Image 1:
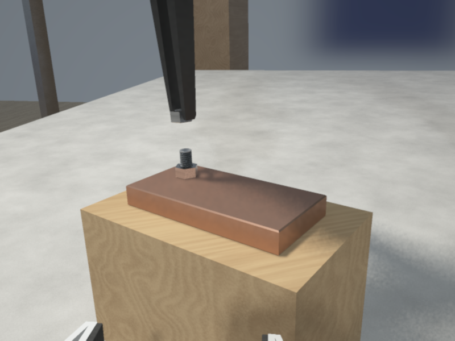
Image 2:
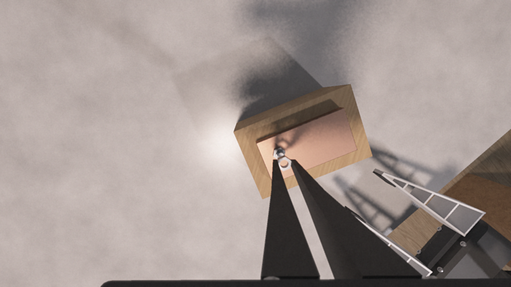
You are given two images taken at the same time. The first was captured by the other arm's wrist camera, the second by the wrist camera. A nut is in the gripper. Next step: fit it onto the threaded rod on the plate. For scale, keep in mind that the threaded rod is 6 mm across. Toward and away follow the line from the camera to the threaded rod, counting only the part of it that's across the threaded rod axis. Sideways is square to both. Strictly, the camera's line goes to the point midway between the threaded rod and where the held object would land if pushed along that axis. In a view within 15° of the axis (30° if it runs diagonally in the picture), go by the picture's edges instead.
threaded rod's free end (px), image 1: (185,149)
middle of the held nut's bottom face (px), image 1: (182,120)
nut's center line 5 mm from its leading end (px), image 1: (181,110)
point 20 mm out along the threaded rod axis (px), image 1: (183,107)
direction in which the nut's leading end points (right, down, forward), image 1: [0.07, 0.95, 0.30]
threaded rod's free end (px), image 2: (280,156)
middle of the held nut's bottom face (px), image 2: (283,161)
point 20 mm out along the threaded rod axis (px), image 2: (285,163)
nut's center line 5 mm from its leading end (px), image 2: (284,164)
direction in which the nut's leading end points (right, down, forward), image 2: [0.00, -0.23, 0.97]
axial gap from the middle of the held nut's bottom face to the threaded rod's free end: 14.0 mm
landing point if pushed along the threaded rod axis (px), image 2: (280,157)
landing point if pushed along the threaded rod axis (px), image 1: (184,150)
